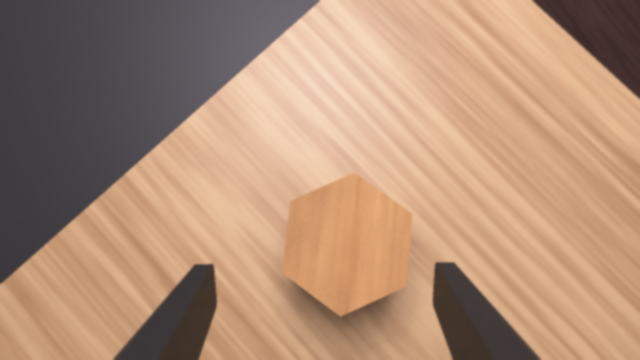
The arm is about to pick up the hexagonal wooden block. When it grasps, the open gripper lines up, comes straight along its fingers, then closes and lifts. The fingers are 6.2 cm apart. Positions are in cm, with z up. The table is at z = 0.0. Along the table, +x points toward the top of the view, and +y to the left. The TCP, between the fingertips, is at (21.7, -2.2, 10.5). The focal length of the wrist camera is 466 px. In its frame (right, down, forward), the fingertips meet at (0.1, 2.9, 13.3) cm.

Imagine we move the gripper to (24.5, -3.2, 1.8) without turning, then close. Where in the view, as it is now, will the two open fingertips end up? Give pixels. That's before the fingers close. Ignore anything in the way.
(279, 210) and (409, 209)

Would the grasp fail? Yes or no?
No

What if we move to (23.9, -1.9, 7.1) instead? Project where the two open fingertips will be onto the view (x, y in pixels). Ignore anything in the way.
(229, 216) and (399, 214)

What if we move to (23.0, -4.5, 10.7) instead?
(294, 239) and (512, 237)

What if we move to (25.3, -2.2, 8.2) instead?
(234, 174) and (414, 172)
